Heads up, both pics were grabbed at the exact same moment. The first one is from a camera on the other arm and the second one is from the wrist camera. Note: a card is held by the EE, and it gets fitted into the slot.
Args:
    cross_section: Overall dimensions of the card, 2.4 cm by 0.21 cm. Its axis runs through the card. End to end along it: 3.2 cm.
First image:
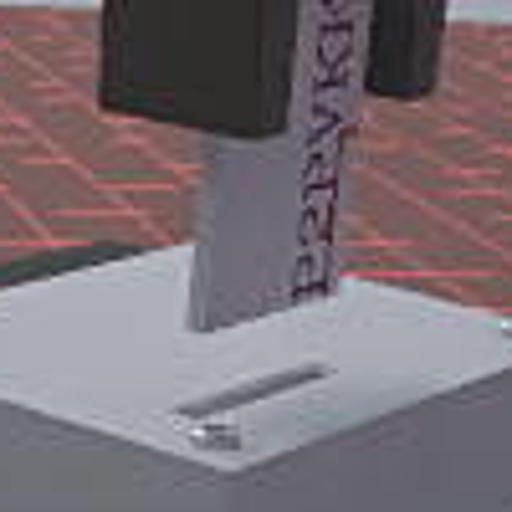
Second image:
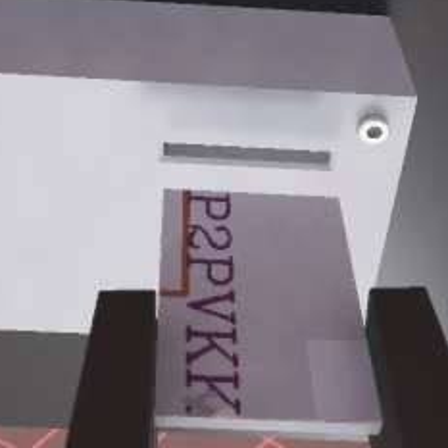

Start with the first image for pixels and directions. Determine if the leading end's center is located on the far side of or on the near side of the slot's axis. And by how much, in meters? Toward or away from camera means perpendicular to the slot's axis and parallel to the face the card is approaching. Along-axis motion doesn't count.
0.0000 m

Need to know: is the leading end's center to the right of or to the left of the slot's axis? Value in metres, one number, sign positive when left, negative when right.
0.0000
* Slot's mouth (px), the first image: x=257, y=389
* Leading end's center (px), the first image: x=265, y=312
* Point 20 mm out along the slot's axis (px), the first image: x=277, y=192
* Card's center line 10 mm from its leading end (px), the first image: x=275, y=213
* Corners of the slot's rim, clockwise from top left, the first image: x=175, y=410, x=313, y=364, x=334, y=370, x=196, y=417
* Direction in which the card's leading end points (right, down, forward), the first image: [-0.08, 0.96, 0.25]
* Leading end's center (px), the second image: x=250, y=197
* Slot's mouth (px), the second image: x=247, y=156
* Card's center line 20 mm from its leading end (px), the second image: x=260, y=325
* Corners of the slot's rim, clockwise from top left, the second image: x=163, y=145, x=332, y=154, x=329, y=167, x=162, y=158
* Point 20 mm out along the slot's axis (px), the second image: x=255, y=269
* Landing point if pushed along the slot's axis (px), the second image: x=247, y=156
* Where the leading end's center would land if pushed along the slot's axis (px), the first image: x=257, y=389
